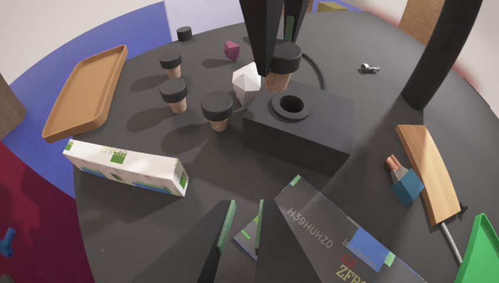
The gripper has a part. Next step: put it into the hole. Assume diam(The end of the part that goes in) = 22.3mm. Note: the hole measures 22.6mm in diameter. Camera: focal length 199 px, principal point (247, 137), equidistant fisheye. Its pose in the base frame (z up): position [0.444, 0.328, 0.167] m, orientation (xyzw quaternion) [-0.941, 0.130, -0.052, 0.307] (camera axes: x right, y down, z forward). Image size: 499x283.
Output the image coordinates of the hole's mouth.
(291, 103)
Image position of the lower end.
(275, 86)
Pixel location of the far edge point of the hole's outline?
(292, 95)
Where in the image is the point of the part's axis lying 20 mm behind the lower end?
(278, 66)
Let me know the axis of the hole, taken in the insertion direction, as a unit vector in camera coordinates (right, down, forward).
[-0.02, 0.59, 0.81]
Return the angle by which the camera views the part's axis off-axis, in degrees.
52
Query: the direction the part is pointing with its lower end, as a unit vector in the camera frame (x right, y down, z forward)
[-0.02, 0.59, 0.81]
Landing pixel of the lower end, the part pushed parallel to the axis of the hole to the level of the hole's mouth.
(273, 101)
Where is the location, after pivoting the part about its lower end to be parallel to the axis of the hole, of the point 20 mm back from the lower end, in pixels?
(278, 66)
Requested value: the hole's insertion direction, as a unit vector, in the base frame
[0.00, 0.00, -1.00]
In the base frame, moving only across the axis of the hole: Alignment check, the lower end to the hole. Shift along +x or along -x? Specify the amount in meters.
0.0156 m +x
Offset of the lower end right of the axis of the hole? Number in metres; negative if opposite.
-0.0166
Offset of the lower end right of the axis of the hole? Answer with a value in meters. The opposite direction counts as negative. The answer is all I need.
-0.0166
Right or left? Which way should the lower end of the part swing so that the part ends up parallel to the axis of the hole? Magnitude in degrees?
0°
